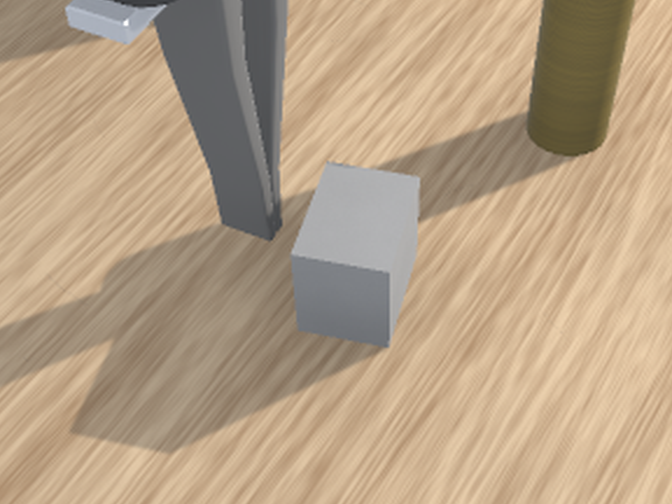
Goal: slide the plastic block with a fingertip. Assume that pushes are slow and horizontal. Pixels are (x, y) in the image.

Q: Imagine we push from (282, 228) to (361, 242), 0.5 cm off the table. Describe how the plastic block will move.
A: It slides, and turns clockwise by about 40° (seen from above).
